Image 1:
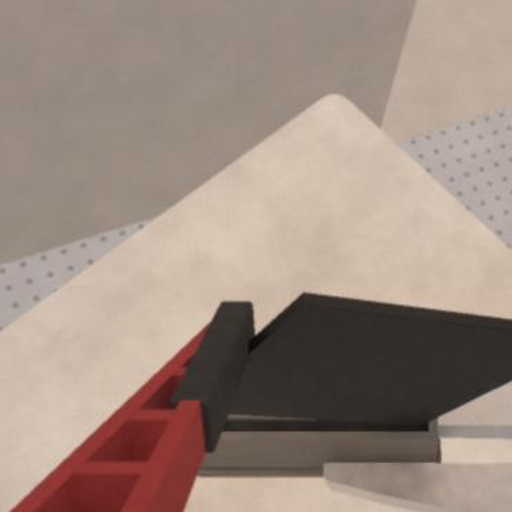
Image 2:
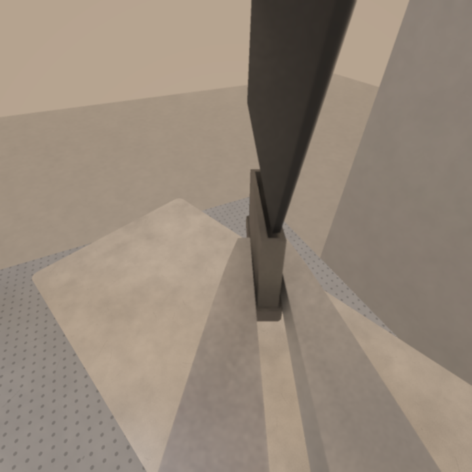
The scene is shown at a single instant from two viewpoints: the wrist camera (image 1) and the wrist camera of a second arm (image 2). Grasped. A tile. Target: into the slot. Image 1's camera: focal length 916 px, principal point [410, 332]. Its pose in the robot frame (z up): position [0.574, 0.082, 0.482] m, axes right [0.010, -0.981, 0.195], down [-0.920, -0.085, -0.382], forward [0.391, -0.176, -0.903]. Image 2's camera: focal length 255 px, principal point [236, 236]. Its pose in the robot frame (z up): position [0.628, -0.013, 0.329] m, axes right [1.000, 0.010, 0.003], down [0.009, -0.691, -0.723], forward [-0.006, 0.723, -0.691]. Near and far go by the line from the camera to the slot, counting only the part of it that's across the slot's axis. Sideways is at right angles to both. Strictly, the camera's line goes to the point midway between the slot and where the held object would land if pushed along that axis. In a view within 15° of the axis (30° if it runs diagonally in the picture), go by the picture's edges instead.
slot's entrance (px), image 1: [306, 425]
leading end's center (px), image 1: [310, 414]
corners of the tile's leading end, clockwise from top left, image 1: [182, 401], [420, 415], [421, 425], [182, 412]
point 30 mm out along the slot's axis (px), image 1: [290, 382]
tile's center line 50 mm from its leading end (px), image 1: [428, 339]
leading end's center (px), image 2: [261, 158]
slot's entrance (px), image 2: [263, 195]
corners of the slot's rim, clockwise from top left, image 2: [254, 170], [260, 170], [278, 237], [268, 237]
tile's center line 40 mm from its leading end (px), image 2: [278, 9]
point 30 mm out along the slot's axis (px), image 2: [269, 105]
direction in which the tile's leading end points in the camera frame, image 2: [0.00, 0.46, 0.89]
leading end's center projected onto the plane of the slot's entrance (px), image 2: [258, 198]
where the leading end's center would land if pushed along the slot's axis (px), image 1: [316, 432]
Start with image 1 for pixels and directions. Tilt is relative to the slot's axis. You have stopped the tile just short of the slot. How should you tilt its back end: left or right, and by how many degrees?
Left, 28°
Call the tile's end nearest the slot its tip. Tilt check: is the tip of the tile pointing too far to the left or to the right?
left
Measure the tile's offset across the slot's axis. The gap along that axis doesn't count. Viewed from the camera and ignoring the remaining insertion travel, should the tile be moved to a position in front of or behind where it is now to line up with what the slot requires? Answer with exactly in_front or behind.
behind
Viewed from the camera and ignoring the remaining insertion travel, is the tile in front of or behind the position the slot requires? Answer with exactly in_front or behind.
in_front
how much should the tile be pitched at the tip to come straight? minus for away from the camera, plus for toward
+12°
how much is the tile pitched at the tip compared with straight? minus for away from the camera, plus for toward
-12°
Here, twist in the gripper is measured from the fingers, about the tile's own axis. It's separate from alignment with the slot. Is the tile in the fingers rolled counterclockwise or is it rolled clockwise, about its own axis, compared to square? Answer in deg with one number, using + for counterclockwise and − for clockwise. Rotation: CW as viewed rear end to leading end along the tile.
+6
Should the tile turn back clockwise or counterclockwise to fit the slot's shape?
clockwise
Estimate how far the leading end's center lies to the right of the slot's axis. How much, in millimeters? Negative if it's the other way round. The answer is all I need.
+2
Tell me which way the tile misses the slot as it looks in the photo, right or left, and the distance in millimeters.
Right, 2 millimeters
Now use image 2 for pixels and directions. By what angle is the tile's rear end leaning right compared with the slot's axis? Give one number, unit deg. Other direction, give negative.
+3
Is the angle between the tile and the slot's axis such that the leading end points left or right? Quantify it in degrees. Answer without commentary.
left, 3°
